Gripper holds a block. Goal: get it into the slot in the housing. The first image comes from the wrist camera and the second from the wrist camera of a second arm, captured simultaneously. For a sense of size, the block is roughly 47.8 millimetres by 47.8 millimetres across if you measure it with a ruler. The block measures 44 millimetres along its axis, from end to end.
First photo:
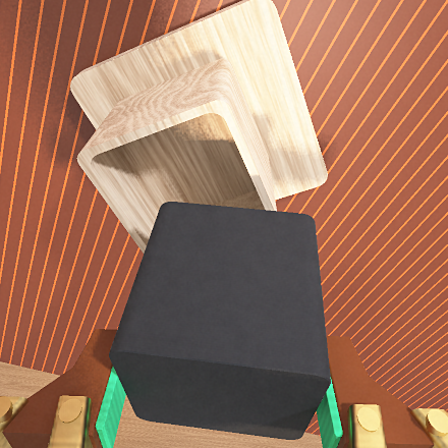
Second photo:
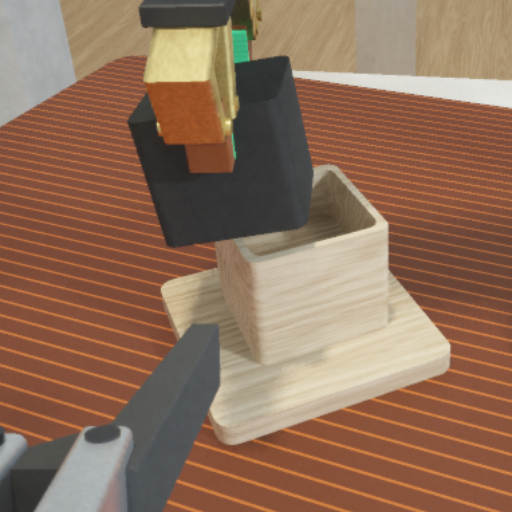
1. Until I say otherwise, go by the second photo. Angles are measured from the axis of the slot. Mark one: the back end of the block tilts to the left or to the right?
left

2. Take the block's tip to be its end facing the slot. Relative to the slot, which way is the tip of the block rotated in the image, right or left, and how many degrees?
Right, 8 degrees

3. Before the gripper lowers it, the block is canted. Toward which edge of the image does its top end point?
Left

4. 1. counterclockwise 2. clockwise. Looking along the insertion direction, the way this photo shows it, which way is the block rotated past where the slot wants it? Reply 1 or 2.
2

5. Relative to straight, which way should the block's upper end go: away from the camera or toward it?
Its upper end should go toward the camera.

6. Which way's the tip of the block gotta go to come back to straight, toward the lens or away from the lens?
Away

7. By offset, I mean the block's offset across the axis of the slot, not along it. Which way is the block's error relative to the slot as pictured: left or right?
Left

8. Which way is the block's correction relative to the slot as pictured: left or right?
Right

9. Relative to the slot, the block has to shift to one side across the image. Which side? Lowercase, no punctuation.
right

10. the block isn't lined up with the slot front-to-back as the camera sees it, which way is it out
forward, toward the camera

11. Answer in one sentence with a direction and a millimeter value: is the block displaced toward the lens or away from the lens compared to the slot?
It is displaced 16.4 mm toward the lens.
